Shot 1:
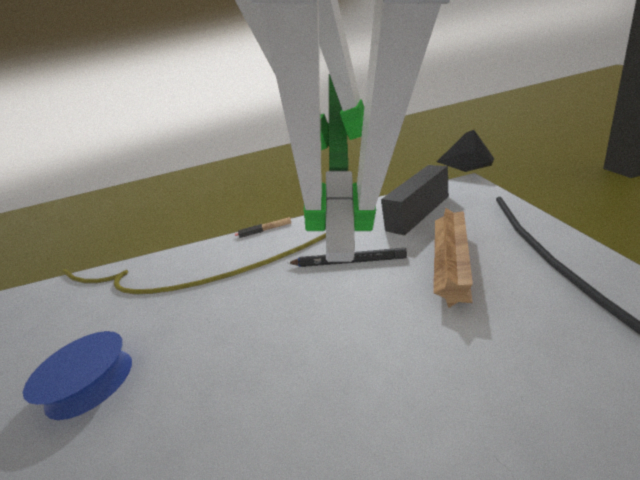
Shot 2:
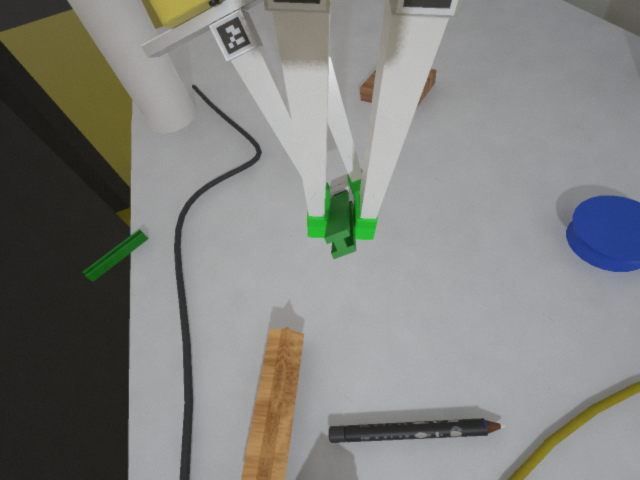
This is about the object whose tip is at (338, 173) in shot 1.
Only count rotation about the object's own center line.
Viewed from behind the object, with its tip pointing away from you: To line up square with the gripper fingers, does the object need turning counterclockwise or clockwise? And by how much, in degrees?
25 deg clockwise
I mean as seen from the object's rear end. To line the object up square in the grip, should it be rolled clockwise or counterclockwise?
Clockwise
